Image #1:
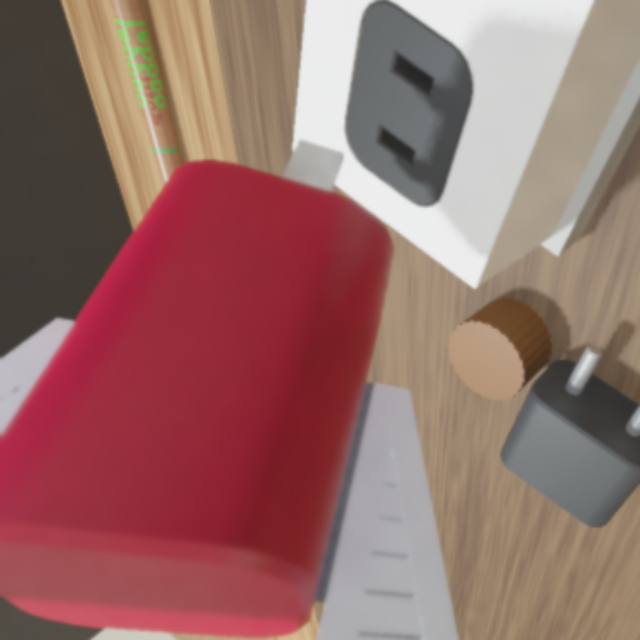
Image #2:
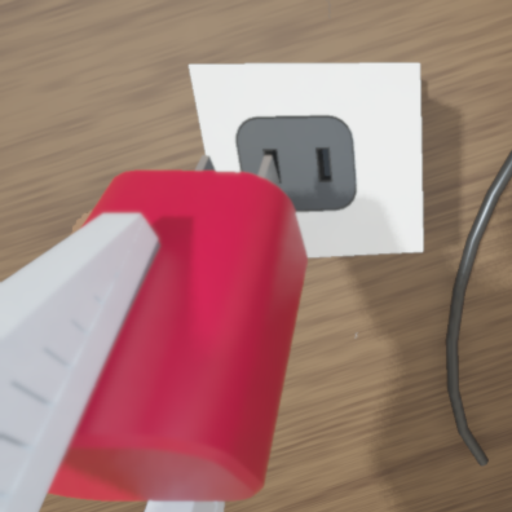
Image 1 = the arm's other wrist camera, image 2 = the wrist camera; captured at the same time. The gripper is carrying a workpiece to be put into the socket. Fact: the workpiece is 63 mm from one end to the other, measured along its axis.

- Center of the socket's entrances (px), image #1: (403, 112)
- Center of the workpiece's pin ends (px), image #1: (320, 182)
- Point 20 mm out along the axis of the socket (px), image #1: (310, 133)
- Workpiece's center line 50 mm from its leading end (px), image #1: (207, 470)
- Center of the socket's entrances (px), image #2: (298, 165)
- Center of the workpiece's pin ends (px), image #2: (242, 167)
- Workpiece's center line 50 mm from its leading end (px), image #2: (159, 381)
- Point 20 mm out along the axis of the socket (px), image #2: (286, 169)
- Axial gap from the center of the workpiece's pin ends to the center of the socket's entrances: 16.0 mm
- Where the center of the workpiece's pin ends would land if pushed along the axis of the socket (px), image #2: (258, 164)
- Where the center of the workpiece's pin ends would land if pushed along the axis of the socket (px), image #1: (389, 160)
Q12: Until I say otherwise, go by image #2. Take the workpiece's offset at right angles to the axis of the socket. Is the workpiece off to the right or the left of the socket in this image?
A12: The left
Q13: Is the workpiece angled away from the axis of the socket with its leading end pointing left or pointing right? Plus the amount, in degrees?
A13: Right, 6.1 degrees
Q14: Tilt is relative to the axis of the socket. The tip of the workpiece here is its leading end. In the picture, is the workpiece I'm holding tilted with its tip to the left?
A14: No
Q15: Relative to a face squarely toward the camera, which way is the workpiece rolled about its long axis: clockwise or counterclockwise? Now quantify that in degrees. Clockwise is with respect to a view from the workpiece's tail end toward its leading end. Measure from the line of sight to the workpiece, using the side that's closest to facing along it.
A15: Counterclockwise, 32.6 degrees
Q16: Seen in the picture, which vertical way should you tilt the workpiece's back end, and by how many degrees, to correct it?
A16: Up, 33.1°
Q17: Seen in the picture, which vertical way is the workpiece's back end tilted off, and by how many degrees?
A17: Down, 33.1°
